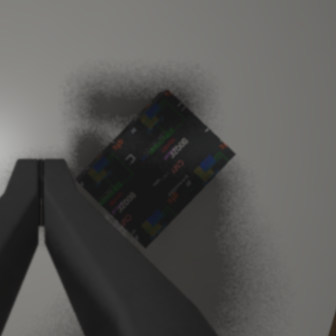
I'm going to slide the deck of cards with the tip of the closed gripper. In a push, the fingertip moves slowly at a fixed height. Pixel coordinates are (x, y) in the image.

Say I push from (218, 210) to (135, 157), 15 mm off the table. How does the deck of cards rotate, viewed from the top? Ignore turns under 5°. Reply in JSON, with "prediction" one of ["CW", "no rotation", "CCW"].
{"prediction": "no rotation"}
